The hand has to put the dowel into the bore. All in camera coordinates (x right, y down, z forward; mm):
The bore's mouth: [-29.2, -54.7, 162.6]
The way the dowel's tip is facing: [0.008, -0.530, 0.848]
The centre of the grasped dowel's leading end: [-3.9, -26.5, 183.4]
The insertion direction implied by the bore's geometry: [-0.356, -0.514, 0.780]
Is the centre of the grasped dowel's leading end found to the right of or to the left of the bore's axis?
right

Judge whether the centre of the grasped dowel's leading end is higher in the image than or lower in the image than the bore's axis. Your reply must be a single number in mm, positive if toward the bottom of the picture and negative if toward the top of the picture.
35.1

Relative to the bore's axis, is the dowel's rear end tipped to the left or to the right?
left
